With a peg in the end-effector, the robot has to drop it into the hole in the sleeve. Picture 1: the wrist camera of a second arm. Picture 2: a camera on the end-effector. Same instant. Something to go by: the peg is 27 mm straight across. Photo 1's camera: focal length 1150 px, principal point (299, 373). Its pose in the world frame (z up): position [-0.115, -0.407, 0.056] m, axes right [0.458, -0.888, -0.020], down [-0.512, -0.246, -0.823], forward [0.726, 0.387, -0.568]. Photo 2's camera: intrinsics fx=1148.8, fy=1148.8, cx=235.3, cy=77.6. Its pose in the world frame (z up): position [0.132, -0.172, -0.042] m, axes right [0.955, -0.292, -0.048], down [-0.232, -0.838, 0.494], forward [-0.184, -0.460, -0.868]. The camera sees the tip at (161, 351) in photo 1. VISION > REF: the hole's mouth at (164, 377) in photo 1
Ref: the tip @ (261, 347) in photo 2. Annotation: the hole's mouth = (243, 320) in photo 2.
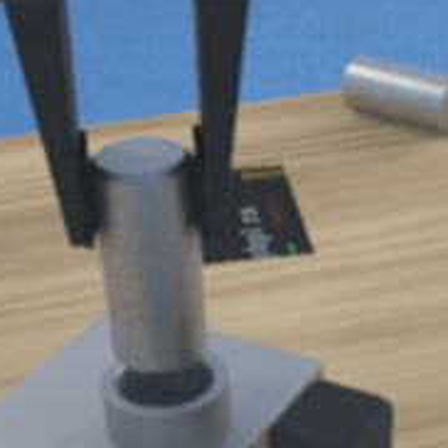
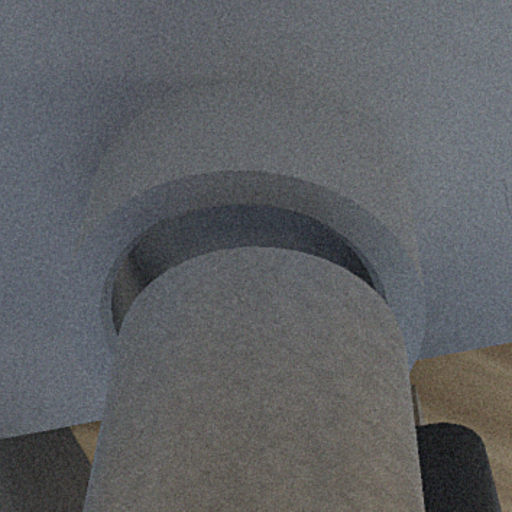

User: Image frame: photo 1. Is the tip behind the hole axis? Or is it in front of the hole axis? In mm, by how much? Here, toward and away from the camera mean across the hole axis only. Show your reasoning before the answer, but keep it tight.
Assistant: Photo 1: tip at (161, 351), hole at (164, 377)
Photo 2: tip at (261, 347), hole at (243, 320)
Let g be the gap along the axis, d the offset away from photo 1's camera, and s the offset to the right in photo 1
s ≈ -0.1 mm
In photo 1 it looks 7.6 mm out along the axis: 0.83 g + 0.56 d = 7.6
In photo 2 it looks 2.4 mm out along the axis: 0.66 g - 0.62 d + 0.42 s = 2.4
Solving: g = 6.9 mm, d = 3.4 mm
Final answer: Behind, 3.4 mm
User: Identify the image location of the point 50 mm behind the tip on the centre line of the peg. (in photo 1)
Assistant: (144, 190)
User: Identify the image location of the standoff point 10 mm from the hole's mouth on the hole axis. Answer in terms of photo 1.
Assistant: (161, 348)
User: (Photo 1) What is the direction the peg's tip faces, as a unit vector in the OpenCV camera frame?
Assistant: [0.02, 0.82, 0.57]
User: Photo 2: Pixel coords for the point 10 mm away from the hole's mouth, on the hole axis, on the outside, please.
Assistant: (239, 392)
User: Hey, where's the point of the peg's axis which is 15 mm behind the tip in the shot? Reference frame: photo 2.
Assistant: (256, 472)
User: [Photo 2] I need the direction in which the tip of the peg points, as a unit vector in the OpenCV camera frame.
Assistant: [0.05, -0.49, 0.87]
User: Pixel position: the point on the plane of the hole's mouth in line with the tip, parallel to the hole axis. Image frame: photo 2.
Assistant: (263, 299)
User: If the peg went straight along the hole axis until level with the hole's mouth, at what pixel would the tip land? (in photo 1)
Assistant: (163, 371)
